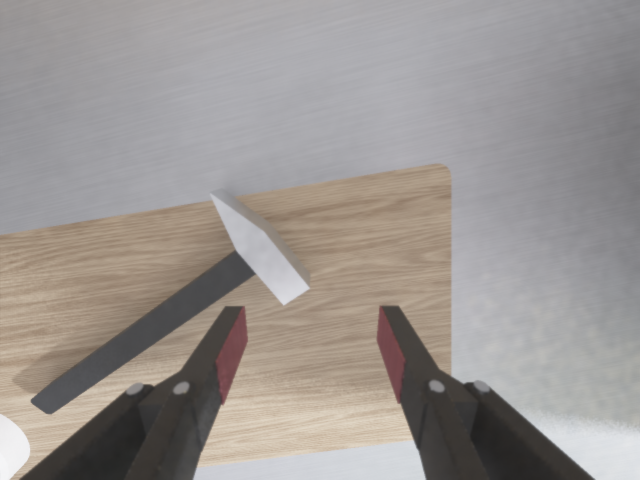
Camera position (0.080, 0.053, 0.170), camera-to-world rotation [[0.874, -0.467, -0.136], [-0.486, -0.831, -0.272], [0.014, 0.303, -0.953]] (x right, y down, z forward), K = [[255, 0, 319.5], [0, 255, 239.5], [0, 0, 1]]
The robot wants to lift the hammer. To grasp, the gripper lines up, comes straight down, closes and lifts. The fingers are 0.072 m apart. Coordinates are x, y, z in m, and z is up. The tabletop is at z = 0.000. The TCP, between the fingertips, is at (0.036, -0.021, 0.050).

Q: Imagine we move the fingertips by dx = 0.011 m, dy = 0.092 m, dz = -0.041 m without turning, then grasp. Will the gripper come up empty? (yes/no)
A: yes

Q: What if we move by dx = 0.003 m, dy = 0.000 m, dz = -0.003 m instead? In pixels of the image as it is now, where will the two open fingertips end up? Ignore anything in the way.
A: (252, 318) and (381, 318)

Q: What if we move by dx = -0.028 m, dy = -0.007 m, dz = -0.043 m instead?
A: (235, 310) and (333, 310)
